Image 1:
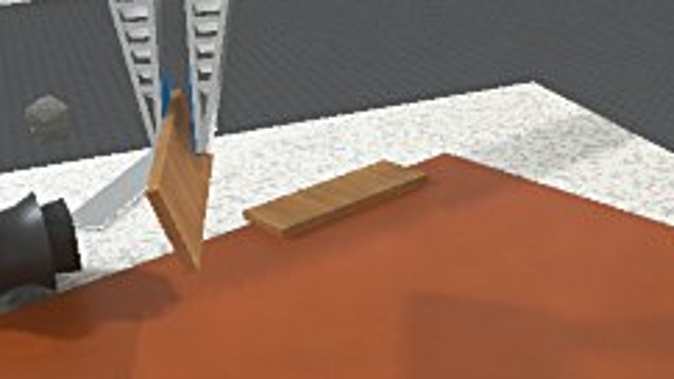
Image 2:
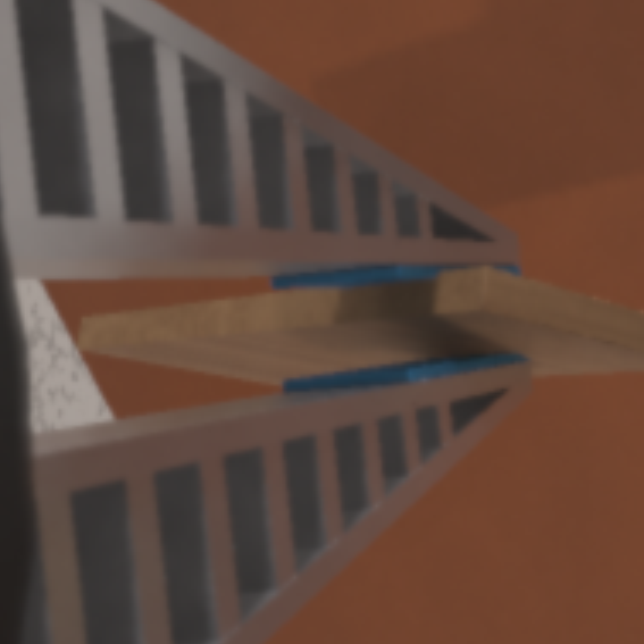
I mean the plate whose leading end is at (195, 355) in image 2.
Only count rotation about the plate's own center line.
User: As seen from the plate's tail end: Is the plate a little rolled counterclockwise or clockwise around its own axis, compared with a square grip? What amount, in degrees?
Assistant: Clockwise, 17 degrees
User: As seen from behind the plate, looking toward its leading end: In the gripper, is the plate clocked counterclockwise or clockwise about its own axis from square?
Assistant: Clockwise
